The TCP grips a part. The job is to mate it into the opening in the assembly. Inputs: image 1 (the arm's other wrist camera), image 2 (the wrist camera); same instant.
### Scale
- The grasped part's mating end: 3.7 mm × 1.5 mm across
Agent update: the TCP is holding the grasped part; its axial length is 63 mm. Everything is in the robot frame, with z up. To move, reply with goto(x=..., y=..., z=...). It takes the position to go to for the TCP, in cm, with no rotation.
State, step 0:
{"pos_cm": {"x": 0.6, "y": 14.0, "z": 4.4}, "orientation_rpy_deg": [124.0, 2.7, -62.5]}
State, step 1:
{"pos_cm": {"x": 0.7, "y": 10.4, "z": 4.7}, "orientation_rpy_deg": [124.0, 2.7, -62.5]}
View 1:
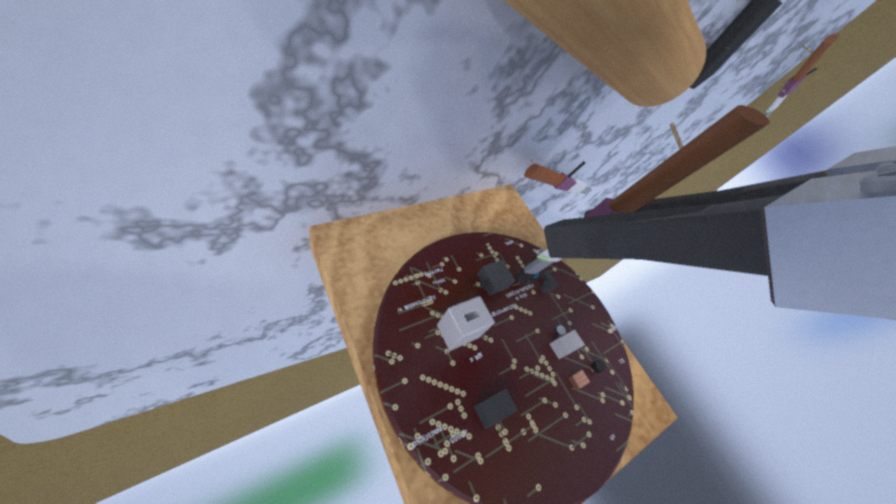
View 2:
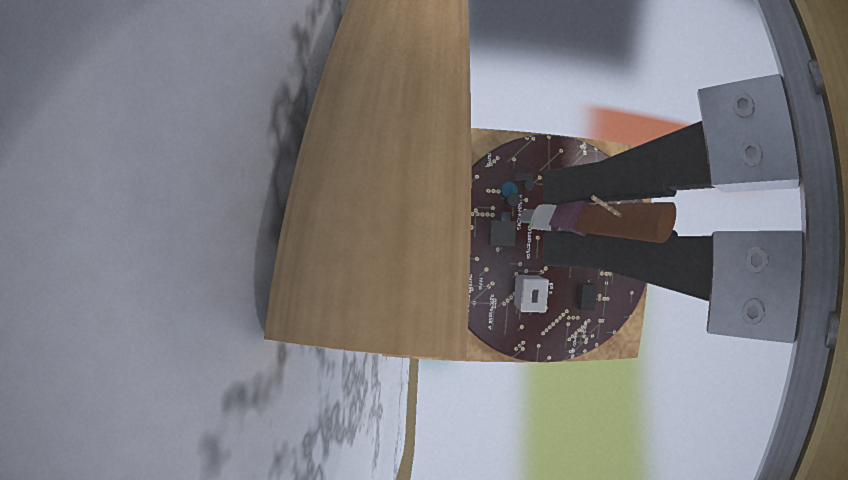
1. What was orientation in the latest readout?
[124.0, 2.7, -62.5]

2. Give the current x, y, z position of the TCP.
{"x": 0.7, "y": 10.4, "z": 4.7}

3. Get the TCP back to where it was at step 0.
goto(x=0.6, y=14.0, z=4.4)
